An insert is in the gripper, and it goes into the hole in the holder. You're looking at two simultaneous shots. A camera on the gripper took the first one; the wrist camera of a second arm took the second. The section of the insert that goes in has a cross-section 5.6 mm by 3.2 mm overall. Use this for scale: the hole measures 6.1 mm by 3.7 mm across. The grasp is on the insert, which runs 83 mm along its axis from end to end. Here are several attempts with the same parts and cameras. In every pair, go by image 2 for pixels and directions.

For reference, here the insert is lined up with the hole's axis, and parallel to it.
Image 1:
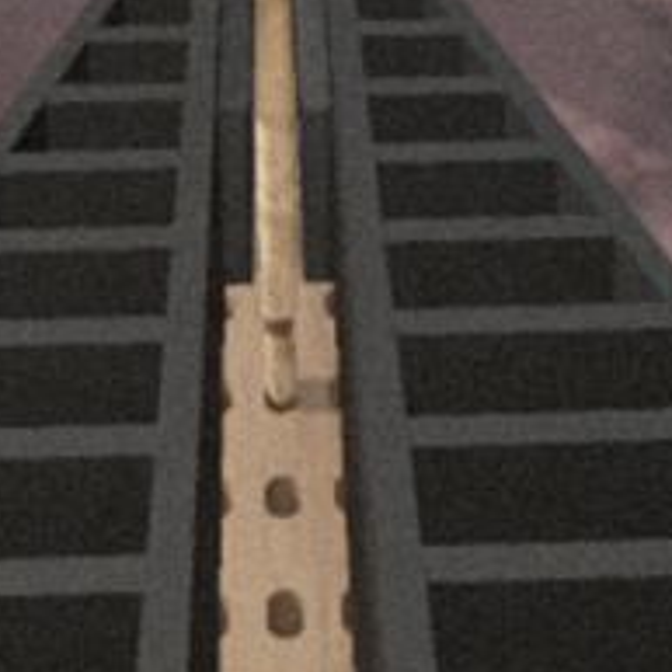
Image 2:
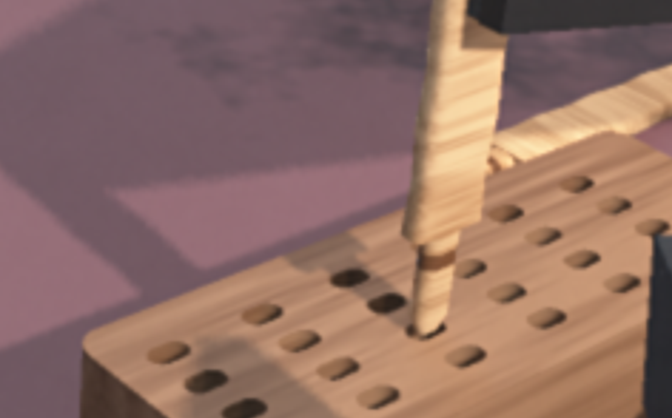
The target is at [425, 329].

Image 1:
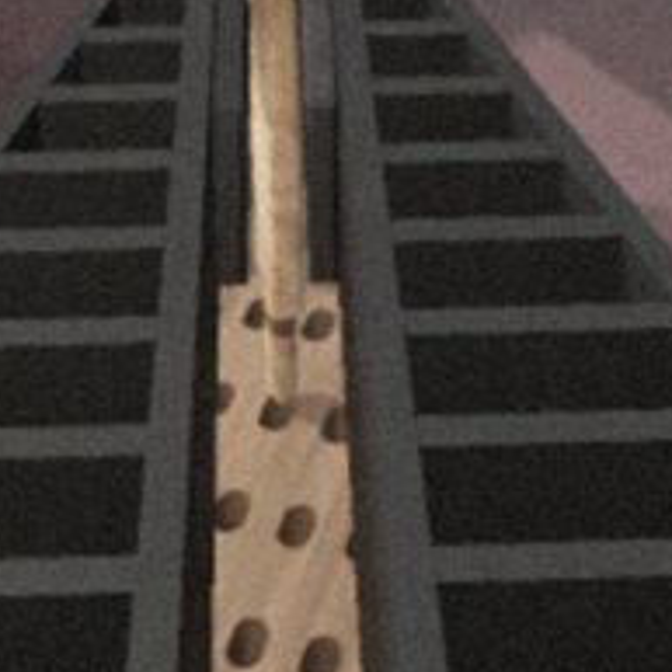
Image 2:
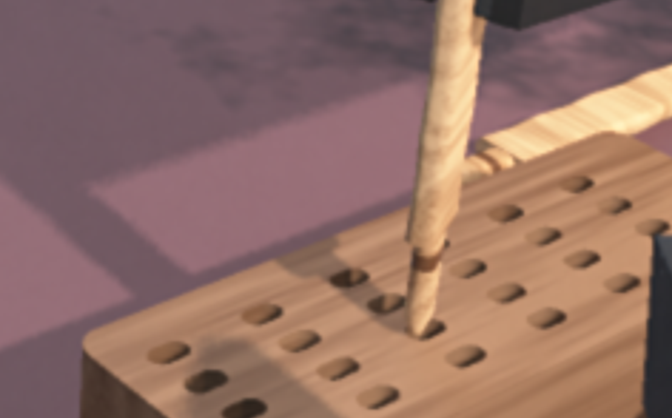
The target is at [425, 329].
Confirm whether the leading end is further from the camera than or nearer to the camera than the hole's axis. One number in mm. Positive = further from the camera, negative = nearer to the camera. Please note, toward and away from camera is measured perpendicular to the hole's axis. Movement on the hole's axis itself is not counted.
-1

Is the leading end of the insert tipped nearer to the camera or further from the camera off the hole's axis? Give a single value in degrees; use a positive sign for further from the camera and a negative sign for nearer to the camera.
0
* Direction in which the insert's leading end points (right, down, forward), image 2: [-0.09, 0.86, 0.50]

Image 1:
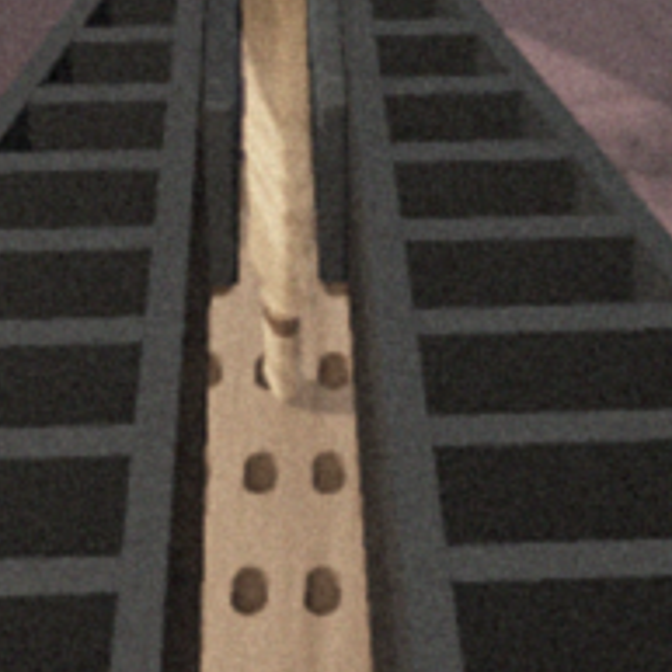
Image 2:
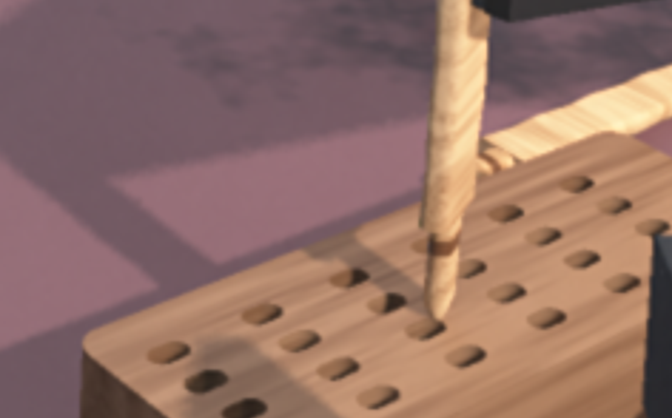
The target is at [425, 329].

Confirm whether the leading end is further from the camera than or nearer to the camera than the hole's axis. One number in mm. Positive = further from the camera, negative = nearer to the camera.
4

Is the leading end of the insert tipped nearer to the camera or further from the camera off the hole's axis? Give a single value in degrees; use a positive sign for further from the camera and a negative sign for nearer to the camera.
0
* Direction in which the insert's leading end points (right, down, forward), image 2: [-0.04, 0.86, 0.50]

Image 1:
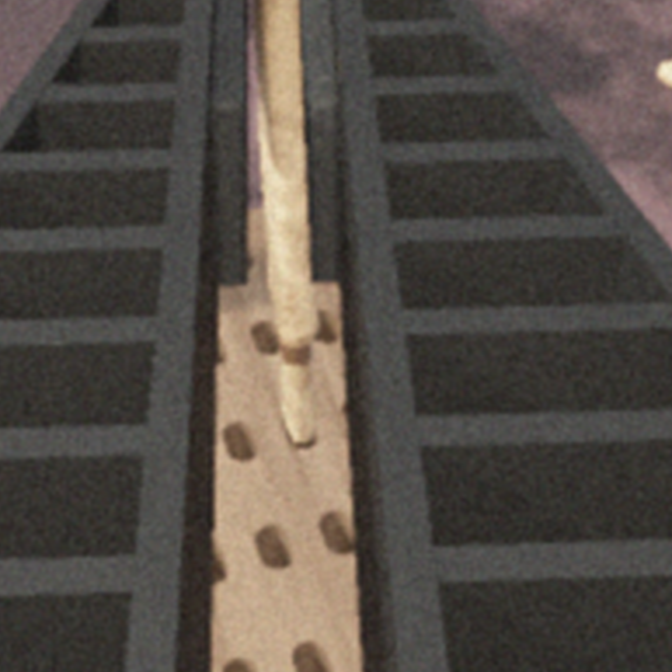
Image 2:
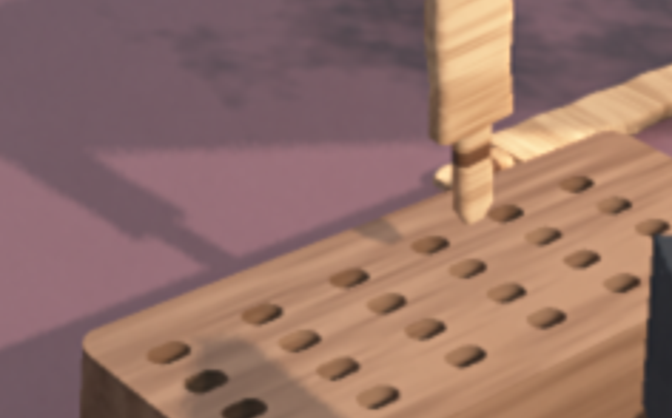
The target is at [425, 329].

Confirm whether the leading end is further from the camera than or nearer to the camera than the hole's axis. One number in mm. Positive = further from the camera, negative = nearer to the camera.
11

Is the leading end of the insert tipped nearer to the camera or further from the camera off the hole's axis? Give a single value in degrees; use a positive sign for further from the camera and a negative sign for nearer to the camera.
10
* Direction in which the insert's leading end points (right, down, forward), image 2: [0.07, 0.78, 0.62]

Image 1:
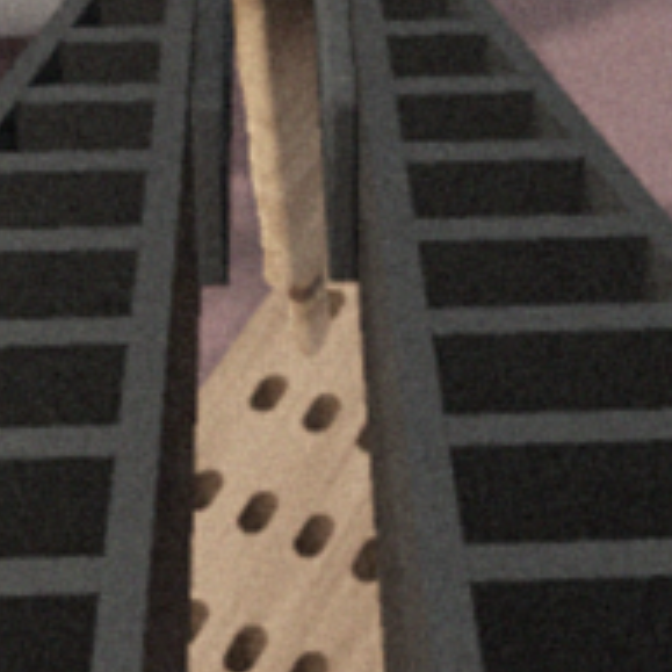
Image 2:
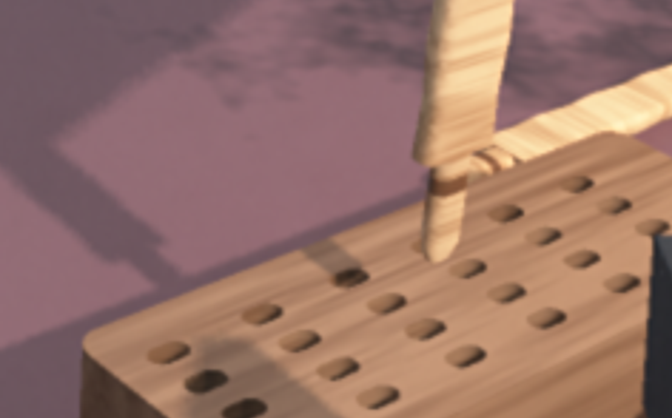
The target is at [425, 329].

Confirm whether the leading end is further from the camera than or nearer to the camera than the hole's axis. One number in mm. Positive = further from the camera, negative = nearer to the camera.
0

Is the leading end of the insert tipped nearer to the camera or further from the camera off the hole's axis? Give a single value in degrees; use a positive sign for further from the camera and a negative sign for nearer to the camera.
0
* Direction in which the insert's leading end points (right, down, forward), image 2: [-0.09, 0.87, 0.49]
